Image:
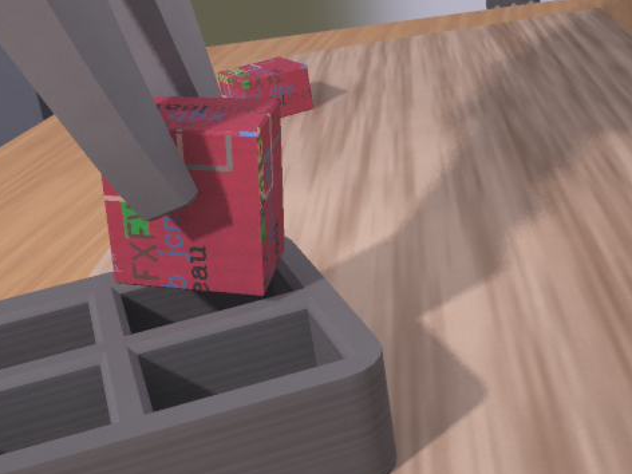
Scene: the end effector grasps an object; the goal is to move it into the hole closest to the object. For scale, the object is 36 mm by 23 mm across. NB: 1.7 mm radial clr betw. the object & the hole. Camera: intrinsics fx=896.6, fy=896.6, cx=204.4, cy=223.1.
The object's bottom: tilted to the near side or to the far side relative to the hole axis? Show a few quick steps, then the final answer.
Bottom at (201, 267)
30 mm back along its center line: (192, 151)
If it were straight, that would be at (176, 149)
The difference has a component of 3.5 px to the near side
At about 1.17 px/mm, that's 3.5 / 1.17 = 3.0 mm
Its back end leans asin(3.0 / 30) = 6° that way, so its bottom points to the far side
Answer: far side

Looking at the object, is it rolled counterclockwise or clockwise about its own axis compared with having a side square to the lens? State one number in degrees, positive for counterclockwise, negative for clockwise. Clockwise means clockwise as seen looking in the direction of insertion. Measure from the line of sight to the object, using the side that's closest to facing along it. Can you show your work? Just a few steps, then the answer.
Across its bottom, its midline runs from (134, 262) to (272, 273)
Square to the camera, that would run from (130, 273) to (273, 261)
So it's rolled about 19° clockwise
Answer: -19

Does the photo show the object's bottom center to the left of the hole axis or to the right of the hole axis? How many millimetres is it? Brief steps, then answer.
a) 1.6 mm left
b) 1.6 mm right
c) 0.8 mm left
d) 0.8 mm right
Bottom at (201, 267), hole at (202, 287)
Gap along the axis ≈ 5.5 mm
Pushed straight in, it lands at (206, 288)
Its miss has a component of 3.2 px right
Scale that way ≈ 4.1 px/mm
Offset = 3.2 / 4.1 = 0.8 mm
Answer: d

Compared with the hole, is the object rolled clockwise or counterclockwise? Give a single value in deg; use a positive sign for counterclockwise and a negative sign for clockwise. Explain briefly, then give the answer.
Across its bottom, its midline runs from (134, 262) to (272, 273)
Matched to the hole, that would run from (130, 279) to (271, 256)
So it's rolled about 29° clockwise
Answer: -29

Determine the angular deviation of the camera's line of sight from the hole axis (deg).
66°

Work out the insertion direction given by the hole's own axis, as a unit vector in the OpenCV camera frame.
[0.19, 0.92, 0.35]
